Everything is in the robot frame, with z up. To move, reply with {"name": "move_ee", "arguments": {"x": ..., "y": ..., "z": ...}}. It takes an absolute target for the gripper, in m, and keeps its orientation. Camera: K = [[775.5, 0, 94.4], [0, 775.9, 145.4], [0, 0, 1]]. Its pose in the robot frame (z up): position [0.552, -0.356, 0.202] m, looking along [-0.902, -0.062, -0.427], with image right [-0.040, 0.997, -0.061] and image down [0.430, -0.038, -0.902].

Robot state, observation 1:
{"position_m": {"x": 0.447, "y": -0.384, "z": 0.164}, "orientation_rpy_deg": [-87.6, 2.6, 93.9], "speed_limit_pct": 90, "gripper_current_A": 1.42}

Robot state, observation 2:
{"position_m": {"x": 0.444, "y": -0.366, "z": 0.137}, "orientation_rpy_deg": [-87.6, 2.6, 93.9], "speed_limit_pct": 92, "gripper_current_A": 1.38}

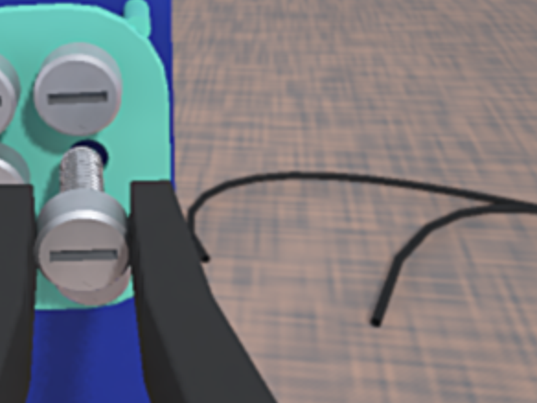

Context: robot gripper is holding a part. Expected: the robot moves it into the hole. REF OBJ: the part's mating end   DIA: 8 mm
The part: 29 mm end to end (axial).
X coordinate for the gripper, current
0.444
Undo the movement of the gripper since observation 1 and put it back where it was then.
{"name": "move_ee", "arguments": {"x": 0.447, "y": -0.384, "z": 0.164}}
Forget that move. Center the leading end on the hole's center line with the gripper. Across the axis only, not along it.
{"name": "move_ee", "arguments": {"x": 0.444, "y": -0.365, "z": 0.134}}
